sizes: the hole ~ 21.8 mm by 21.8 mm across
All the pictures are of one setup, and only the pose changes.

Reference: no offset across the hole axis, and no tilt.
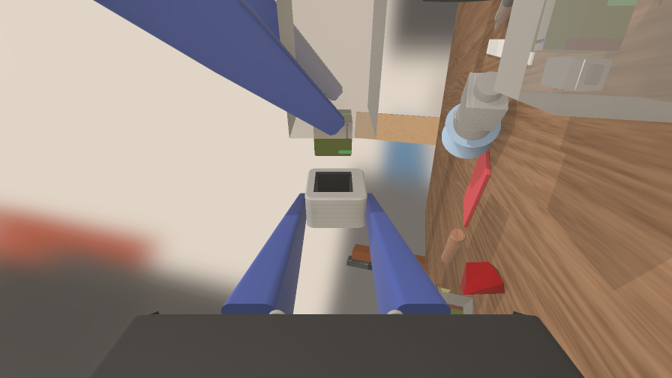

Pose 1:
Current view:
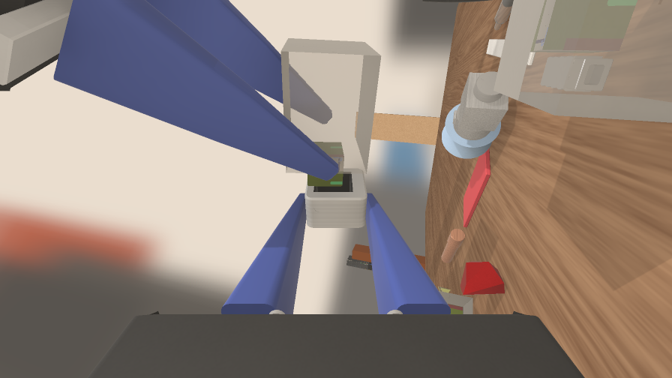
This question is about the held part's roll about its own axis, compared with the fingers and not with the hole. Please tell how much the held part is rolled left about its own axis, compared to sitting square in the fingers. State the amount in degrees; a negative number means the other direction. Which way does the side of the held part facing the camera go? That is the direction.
1
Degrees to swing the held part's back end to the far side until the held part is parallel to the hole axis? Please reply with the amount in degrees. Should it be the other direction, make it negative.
-1
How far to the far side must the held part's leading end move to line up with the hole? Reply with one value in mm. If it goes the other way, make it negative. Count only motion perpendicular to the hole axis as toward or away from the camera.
0.4
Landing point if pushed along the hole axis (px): [324, 181]
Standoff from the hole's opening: 3.0 mm

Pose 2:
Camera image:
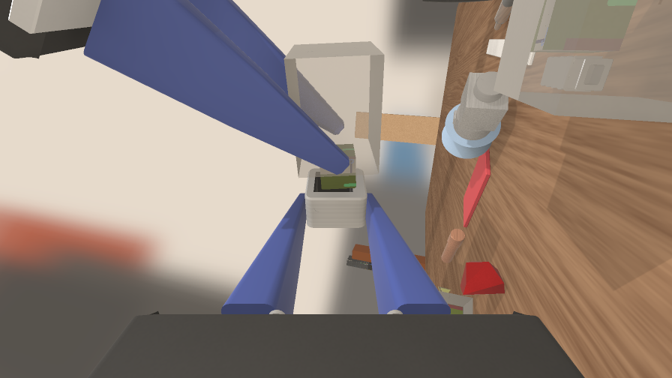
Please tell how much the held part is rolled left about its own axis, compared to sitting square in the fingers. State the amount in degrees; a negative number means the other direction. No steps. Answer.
0
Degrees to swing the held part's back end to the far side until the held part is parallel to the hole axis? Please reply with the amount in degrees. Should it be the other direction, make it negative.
-1
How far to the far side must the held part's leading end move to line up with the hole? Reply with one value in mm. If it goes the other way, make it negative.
1.4
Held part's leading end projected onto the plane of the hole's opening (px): [338, 182]
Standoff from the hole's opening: 1.7 mm

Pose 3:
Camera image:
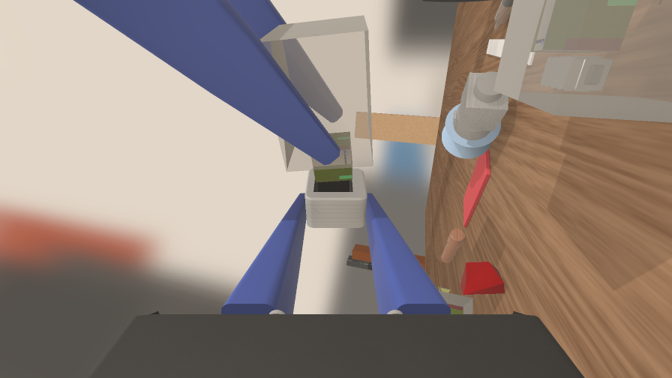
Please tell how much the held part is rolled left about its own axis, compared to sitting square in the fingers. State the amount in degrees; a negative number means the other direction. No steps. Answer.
0
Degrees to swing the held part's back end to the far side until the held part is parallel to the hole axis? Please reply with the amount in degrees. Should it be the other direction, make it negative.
2
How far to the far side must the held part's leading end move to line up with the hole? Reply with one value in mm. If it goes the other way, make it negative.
9.2
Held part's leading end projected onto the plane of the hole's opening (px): [334, 189]
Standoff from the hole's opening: 12.6 mm

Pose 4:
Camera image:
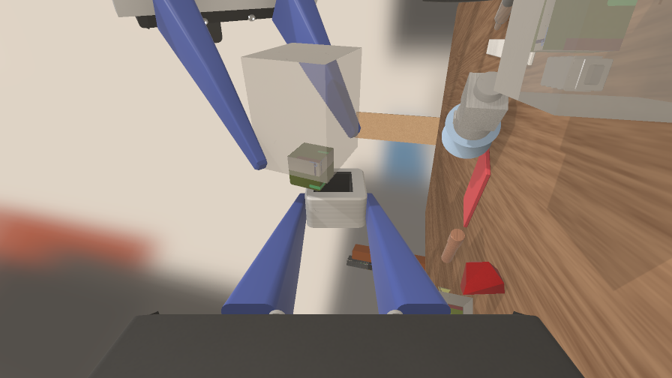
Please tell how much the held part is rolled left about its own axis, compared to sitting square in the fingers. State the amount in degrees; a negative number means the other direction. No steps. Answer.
-30
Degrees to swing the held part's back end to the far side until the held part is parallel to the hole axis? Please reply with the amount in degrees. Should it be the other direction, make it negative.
0
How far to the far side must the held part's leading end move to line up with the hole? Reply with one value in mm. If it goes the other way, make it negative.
-2.2
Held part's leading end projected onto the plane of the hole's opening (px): [312, 180]
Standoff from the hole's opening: 0.2 mm
